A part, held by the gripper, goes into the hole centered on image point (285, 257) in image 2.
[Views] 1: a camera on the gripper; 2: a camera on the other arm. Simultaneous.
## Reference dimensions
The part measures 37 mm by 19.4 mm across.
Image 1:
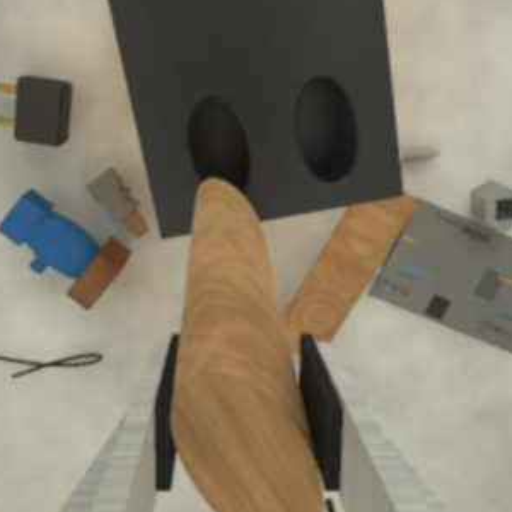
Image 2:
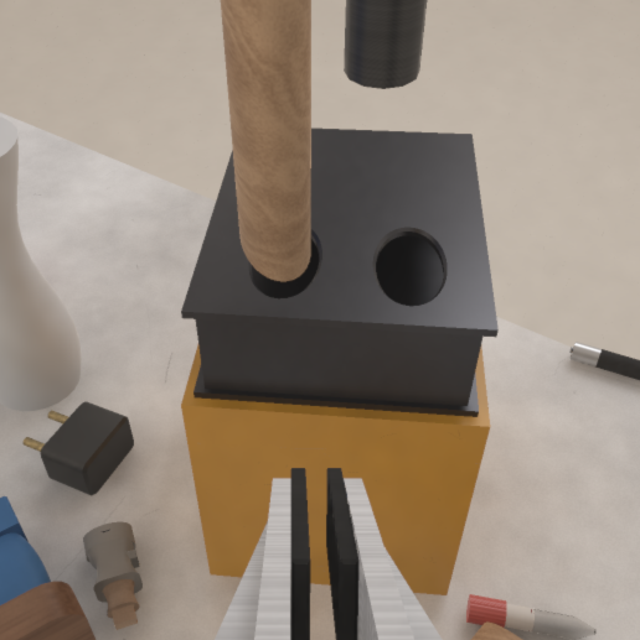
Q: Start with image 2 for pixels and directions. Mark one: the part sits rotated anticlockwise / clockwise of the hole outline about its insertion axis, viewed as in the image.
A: anticlockwise
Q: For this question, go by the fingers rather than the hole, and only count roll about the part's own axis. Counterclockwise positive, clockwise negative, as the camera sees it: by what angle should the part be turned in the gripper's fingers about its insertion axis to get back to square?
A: -28°
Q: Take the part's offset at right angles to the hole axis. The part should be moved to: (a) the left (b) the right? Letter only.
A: b
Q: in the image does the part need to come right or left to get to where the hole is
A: right
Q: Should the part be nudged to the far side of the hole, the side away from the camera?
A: Yes
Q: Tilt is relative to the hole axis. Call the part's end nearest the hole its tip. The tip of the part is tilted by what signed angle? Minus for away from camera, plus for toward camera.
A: -2°
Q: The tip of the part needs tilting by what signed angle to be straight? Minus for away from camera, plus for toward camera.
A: +2°
